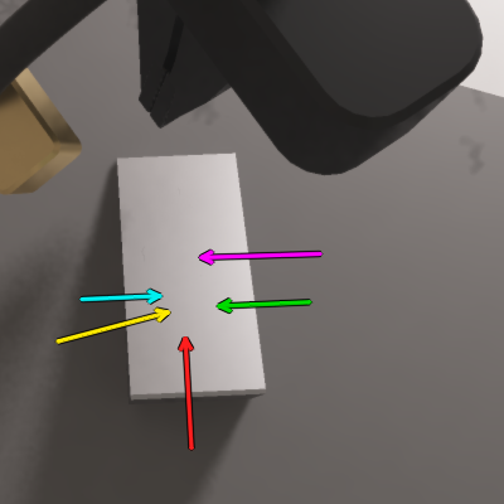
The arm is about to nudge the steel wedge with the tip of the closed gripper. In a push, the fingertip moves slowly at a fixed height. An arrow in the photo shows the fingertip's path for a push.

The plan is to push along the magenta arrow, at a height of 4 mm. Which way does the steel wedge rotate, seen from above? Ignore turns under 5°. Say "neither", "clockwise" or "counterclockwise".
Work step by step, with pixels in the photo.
The push goes from (320, 253) to (201, 257).
In the photo, it goes mostly left.
The center of mass is at (187, 308). Projected to the push's height, it's at (185, 312).
The push's line passes above the center of mass.
Pushing left, above the center of mass, turns it counterclockwise.
Answer: counterclockwise
